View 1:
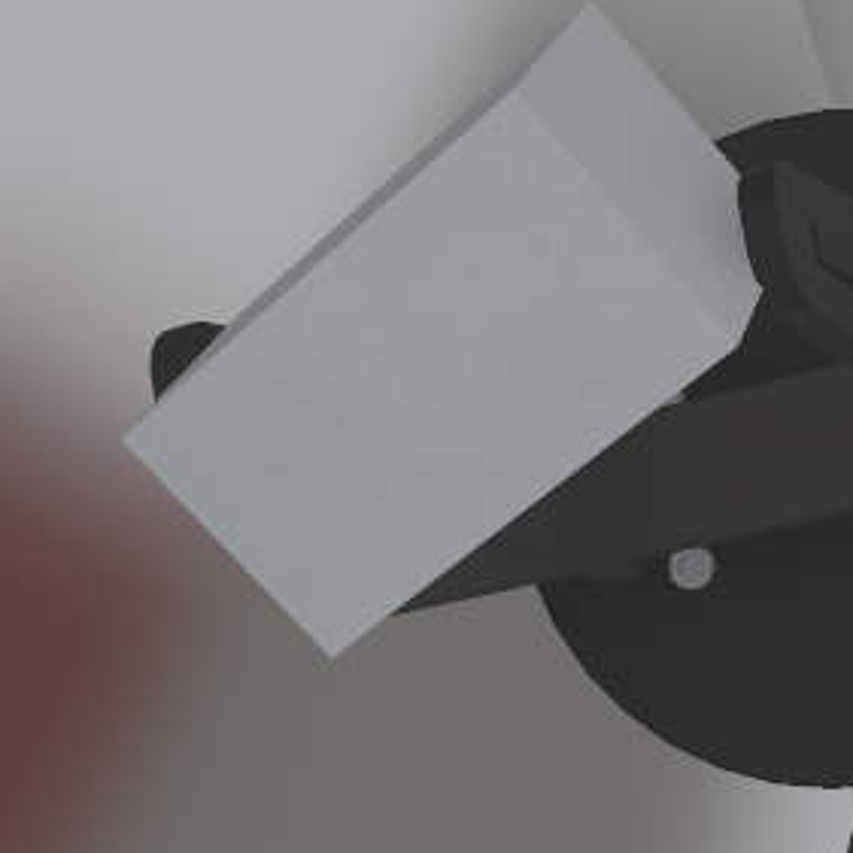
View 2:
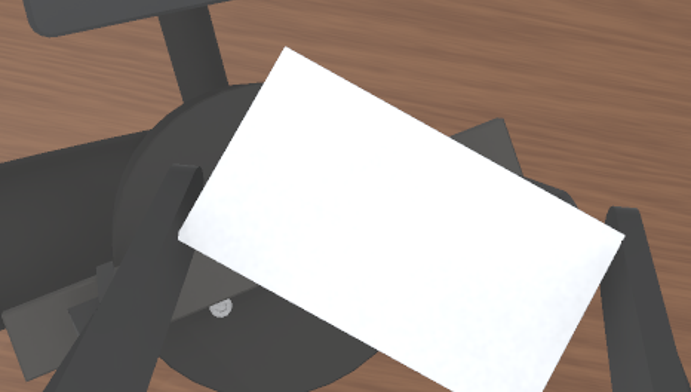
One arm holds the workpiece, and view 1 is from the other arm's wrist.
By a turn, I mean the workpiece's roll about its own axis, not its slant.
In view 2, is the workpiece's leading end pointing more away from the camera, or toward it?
away

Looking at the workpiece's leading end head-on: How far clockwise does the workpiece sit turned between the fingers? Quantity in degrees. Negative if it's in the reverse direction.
-23

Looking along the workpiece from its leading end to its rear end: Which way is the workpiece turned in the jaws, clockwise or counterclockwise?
counterclockwise

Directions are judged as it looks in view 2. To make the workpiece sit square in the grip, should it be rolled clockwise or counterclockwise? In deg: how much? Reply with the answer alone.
counterclockwise, 23 degrees
